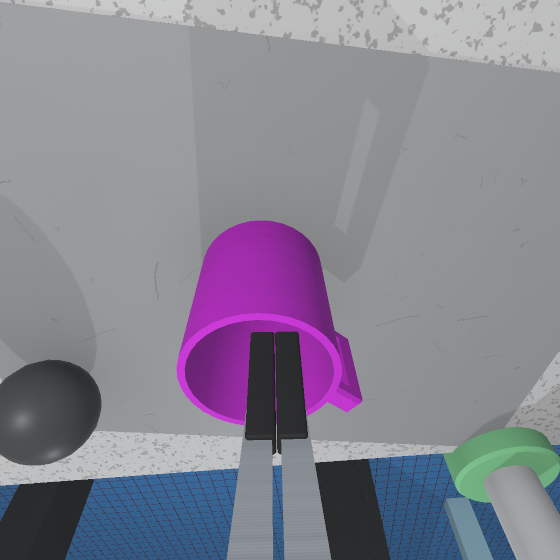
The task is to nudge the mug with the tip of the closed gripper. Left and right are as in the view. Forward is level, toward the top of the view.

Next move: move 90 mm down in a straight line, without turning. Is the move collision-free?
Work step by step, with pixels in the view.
Path of the gripper's tip: (274, 340) to (272, 215)
Height above the table: 107 mm to 18 mm
Nothing is in the way.
Answer: Yes
